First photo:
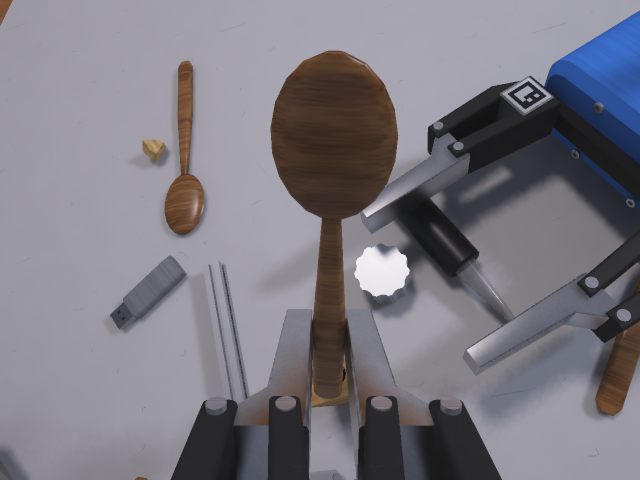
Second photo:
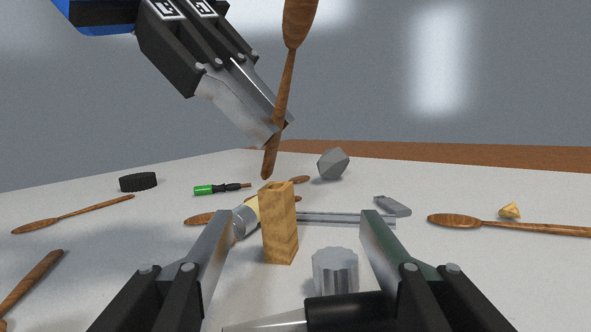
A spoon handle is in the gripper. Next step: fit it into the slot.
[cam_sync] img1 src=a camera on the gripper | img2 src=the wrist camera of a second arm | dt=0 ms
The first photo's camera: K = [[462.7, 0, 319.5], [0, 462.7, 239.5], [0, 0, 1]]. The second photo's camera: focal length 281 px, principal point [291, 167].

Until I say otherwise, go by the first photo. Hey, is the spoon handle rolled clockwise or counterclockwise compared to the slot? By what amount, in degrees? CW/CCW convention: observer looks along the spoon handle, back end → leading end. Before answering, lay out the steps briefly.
Across its leading end, its midline runs from [319, 394] to [335, 395]
Matched to the slot, that would run from [319, 396] to [335, 393]
So it's rolled about 19° clockwise
Answer: clockwise, 19 deg

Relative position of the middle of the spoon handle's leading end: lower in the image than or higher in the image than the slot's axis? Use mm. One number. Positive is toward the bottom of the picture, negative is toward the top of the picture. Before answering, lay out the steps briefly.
Leading end at [327, 395], slot at [328, 375]
Gap along the axis ≈ 5.9 mm
Pushed straight in, it lands at [330, 395]
Its miss has a component of 19.7 px toward the bottom of the picture
Scale that way ≈ 2.62 px/mm
Offset = 19.7 / 2.62 = 7.5 mm
Answer: +7.5

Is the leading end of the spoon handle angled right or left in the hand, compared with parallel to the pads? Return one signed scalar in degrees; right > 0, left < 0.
0

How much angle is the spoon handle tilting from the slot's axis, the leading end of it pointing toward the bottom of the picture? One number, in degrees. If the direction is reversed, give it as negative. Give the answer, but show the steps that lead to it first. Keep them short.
Leading end at [327, 395]
50 mm back along its center line: [329, 315]
If it were straight, that would be at [288, 394]
The difference has a component of 79.7 px toward the top of the picture
At about 3.44 px/mm, that's 79.7 / 3.44 = 23.2 mm
Its back end leans asin(23.2 / 50) = 28° that way, so its leading end points toward the bottom of the picture
Answer: +28

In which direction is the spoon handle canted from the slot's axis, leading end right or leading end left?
left

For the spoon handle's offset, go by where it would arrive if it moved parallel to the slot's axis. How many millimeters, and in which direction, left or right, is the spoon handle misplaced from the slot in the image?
1.1 mm, right

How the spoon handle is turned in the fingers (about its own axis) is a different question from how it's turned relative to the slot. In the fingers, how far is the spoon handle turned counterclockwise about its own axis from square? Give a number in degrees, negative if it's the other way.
-7
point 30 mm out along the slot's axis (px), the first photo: [308, 371]
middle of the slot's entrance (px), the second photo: [275, 186]
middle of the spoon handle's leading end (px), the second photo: [265, 177]
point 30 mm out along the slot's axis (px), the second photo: [271, 144]
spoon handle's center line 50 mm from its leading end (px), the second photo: [278, 116]
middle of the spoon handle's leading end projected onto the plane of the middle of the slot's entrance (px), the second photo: [266, 185]

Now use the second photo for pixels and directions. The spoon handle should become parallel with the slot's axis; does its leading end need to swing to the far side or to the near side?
near side

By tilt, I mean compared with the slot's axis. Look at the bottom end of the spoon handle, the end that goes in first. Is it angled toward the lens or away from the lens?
away

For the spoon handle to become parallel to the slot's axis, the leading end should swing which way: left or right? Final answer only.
right
